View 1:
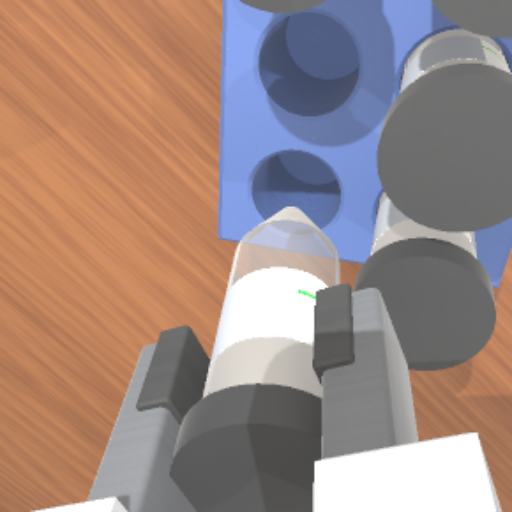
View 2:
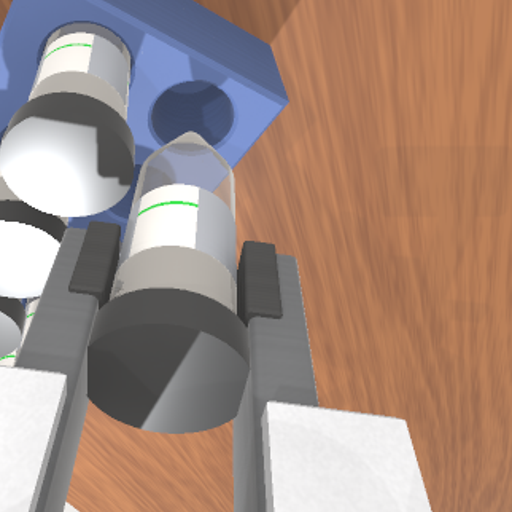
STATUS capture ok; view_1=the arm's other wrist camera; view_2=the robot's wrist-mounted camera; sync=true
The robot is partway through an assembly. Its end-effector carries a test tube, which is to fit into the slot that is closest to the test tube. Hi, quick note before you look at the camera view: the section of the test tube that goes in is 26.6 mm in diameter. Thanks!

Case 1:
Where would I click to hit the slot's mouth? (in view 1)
(294, 196)
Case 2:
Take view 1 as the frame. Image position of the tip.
(291, 216)
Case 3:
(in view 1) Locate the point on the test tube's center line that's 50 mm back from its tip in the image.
(279, 334)
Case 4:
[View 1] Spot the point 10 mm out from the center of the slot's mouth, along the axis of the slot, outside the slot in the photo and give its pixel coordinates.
(288, 211)
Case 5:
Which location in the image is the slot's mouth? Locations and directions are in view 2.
(192, 119)
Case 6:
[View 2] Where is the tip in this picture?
(191, 141)
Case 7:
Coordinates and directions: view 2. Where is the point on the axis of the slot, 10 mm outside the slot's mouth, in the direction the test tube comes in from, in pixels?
(194, 137)
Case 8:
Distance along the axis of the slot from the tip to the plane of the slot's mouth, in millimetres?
12.7 mm
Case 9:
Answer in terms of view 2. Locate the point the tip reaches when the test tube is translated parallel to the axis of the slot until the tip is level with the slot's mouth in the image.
(189, 118)
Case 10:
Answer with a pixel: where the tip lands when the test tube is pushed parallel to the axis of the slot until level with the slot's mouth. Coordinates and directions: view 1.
(299, 197)
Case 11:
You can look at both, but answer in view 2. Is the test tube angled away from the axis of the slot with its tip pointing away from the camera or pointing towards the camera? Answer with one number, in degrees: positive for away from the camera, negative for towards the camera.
7
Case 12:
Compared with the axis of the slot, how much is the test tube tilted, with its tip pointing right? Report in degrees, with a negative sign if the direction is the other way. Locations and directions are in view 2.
5
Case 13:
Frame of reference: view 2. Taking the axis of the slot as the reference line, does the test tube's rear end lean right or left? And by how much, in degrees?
Left, 5°
